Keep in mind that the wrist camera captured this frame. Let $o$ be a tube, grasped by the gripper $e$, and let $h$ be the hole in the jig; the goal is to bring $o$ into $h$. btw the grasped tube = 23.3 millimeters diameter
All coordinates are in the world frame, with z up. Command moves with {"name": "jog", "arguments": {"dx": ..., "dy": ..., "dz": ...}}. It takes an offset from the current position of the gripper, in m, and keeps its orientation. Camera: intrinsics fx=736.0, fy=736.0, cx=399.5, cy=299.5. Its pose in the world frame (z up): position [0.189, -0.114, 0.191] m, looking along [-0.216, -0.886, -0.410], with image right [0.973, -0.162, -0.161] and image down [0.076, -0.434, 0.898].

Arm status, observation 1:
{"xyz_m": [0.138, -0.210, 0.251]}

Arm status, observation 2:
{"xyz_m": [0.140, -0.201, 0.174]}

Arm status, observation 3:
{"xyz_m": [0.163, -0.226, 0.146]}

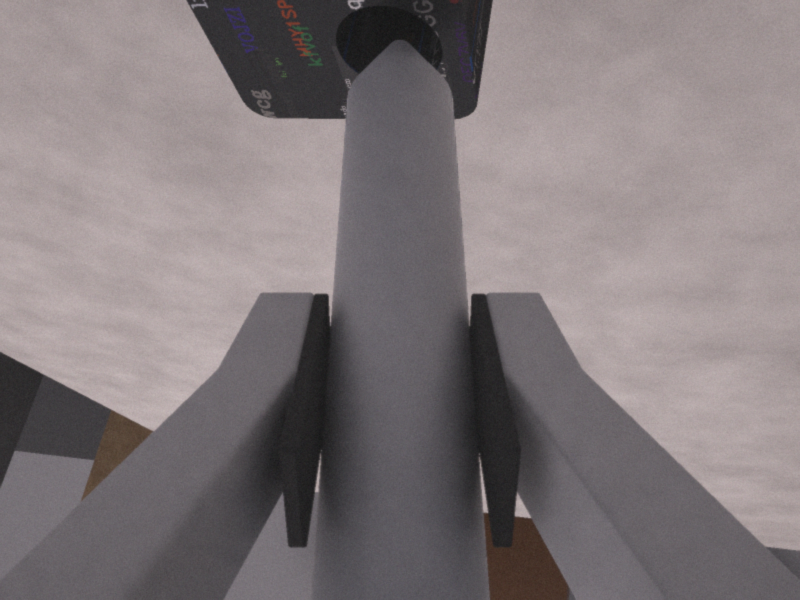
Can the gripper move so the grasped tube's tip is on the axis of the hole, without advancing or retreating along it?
{"name": "jog", "arguments": {"dx": -0.003, "dy": -0.002, "dz": 0.000}}

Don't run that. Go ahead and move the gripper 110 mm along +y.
{"name": "jog", "arguments": {"dx": 0.000, "dy": 0.110, "dz": 0.000}}
